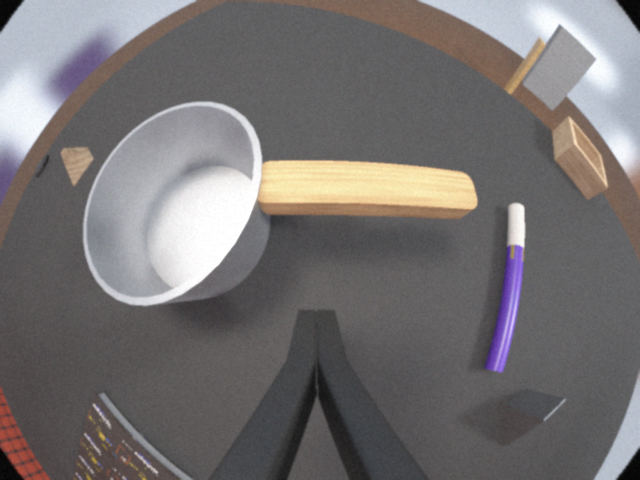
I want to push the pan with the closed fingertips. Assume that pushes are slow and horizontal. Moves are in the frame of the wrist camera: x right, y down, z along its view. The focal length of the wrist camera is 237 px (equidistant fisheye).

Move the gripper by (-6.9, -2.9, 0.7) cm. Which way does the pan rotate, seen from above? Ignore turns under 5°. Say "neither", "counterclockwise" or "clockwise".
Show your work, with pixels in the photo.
The push goes from (316, 331) to (177, 260).
In the photo, it goes mostly left.
The center of mass is at (194, 212). Projected to the push's height, it's at (174, 195).
The push's line passes below the center of mass.
Pushing left, below the center of mass, turns it clockwise.
Answer: clockwise

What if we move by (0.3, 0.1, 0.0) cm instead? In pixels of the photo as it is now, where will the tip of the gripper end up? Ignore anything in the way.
(323, 332)

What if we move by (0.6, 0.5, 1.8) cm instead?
(329, 326)

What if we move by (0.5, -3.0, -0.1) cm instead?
(328, 262)
